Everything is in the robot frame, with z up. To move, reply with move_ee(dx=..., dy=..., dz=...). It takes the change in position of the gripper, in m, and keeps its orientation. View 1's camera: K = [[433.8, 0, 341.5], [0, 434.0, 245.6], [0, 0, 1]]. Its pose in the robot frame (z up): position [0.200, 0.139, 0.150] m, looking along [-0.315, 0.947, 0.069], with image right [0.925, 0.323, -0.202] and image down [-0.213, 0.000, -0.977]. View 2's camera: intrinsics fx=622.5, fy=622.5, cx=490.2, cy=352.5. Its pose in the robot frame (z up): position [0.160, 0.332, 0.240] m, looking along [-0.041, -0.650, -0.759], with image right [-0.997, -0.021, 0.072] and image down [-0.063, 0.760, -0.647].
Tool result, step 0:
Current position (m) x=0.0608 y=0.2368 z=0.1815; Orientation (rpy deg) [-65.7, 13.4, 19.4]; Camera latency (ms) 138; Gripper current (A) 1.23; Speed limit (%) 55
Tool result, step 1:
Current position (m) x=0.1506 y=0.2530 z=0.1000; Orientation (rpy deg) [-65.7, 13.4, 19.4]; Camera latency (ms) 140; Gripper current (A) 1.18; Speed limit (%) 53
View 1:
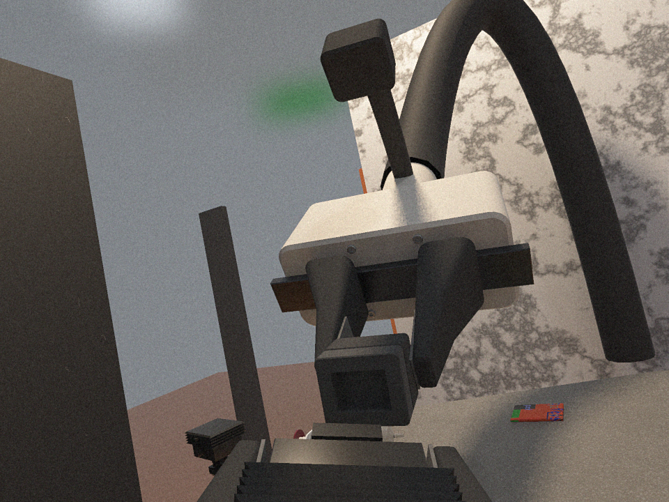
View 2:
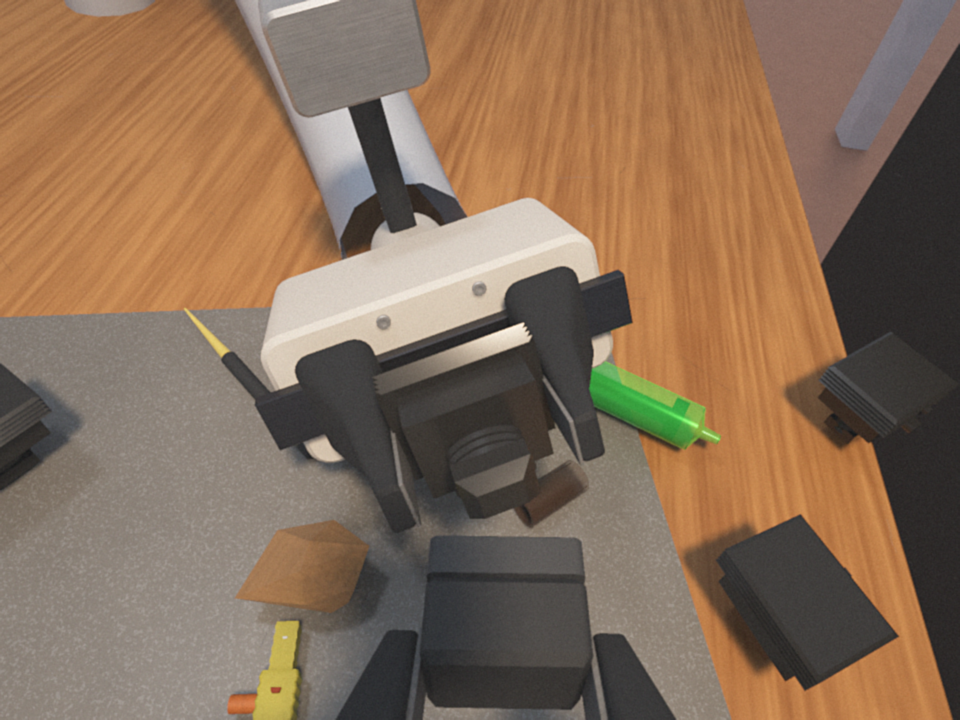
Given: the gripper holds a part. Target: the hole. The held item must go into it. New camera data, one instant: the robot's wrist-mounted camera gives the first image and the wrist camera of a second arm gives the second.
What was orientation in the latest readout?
[-65.7, 13.4, 19.4]
